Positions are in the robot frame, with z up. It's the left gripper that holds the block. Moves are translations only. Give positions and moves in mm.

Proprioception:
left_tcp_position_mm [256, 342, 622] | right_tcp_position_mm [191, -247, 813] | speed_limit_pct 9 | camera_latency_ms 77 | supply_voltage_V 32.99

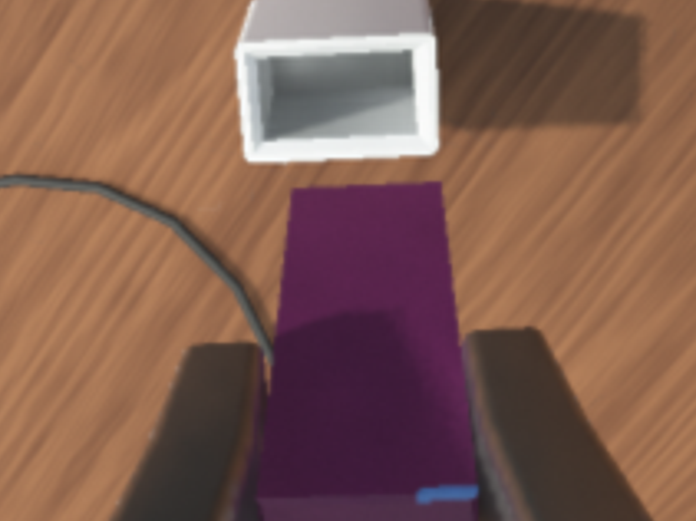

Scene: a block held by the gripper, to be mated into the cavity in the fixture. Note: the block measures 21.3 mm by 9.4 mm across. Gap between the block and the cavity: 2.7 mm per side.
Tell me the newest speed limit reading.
9%
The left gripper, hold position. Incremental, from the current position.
[0, 0, 0]
